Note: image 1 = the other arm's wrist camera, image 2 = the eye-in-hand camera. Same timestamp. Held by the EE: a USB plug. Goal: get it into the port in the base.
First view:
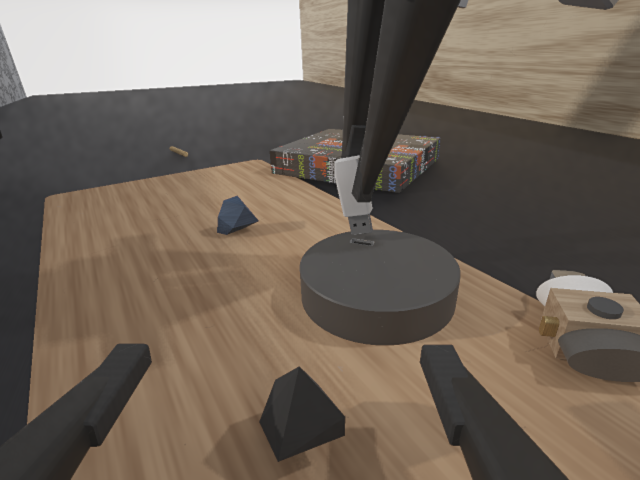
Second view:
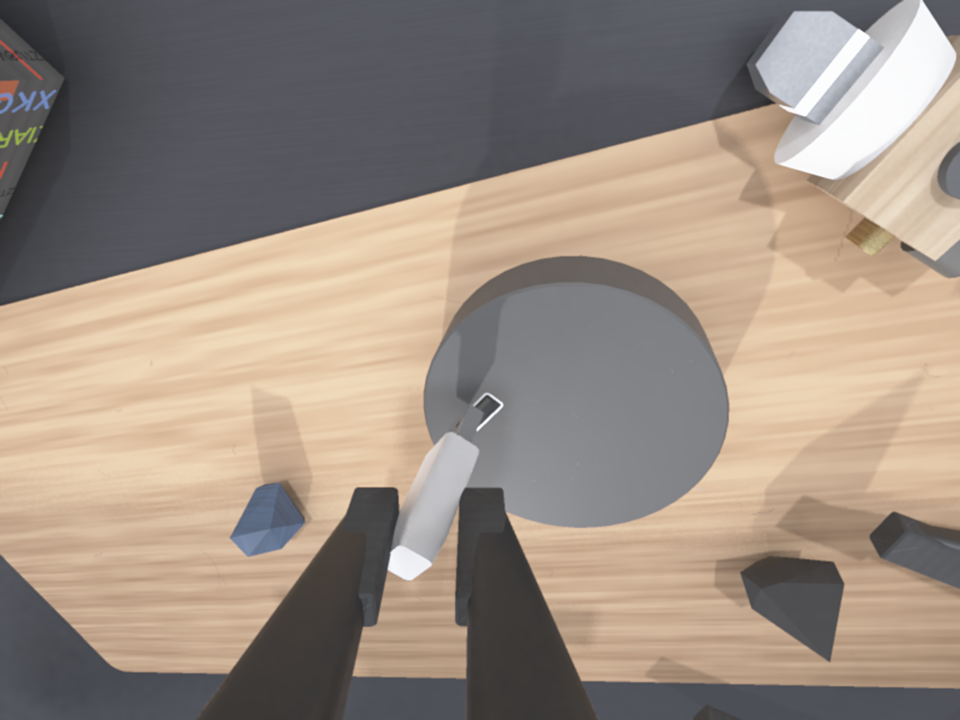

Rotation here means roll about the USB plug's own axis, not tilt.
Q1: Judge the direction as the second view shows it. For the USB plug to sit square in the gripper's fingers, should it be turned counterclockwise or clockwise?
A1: Counterclockwise
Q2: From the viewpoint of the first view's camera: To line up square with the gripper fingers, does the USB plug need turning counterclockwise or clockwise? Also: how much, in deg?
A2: Counterclockwise, 29 deg
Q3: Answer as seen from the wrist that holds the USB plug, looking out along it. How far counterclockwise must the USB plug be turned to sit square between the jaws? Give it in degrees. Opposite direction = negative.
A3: 29
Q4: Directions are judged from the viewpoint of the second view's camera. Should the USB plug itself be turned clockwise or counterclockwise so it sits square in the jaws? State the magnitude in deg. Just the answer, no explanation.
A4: Counterclockwise, 29 deg
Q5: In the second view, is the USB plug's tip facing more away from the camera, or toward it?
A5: Away
